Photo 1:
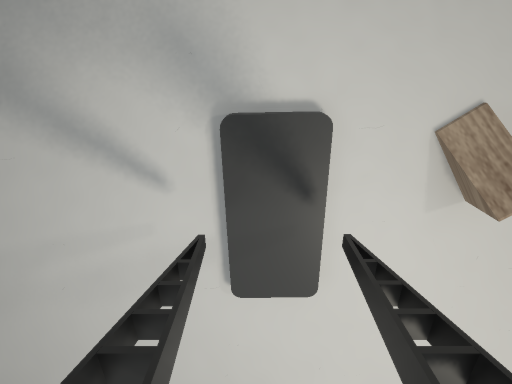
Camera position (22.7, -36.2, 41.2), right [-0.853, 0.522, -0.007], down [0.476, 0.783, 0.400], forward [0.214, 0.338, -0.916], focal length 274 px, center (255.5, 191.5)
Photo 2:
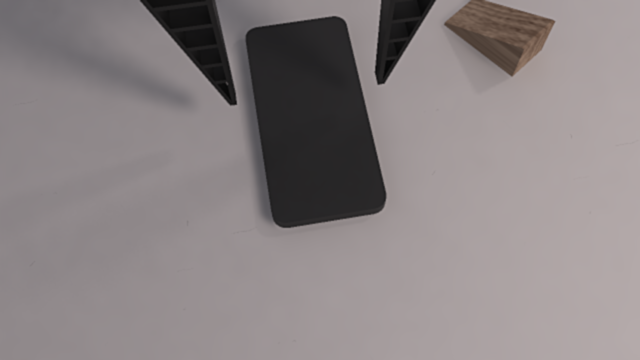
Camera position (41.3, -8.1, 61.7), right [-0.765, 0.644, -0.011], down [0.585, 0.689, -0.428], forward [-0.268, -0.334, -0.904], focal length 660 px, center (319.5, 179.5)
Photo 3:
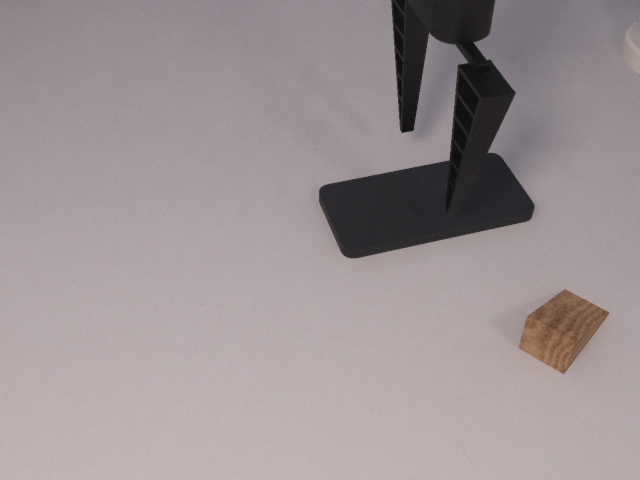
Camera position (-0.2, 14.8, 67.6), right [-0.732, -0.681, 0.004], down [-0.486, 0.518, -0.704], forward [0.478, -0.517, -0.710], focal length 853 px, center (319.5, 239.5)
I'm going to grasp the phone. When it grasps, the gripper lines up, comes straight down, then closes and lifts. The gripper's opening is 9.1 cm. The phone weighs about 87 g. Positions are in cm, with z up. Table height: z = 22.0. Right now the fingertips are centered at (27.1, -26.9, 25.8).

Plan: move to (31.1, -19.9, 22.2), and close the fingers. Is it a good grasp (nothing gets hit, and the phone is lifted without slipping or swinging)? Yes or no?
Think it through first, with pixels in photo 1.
Open fingertips: (221, 293) and (322, 293)
Their height above the table: 0.2 cm
Way in: clear.
The fingers overlap it by 0.7 cm from their tips.
They meet a corner or a slope.
That's too steep for friction to hold.
Answer: No
